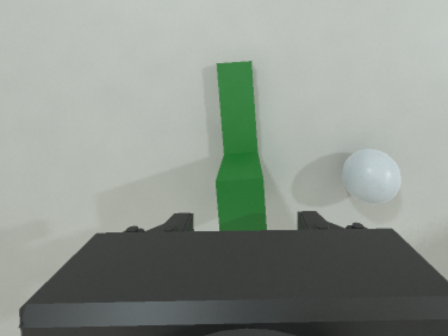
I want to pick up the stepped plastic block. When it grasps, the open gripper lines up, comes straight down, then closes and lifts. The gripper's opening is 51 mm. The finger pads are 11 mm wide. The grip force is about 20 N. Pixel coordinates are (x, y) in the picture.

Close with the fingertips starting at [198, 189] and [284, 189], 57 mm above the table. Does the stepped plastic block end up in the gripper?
Yes
